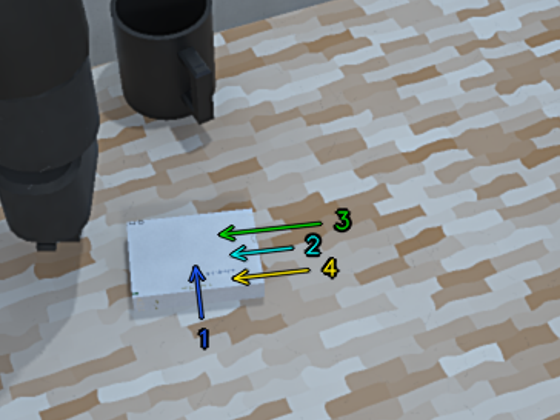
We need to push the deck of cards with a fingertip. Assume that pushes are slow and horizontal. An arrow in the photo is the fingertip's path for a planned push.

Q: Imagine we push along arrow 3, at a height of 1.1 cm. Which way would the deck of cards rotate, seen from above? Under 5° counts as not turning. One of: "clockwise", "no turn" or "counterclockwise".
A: counterclockwise
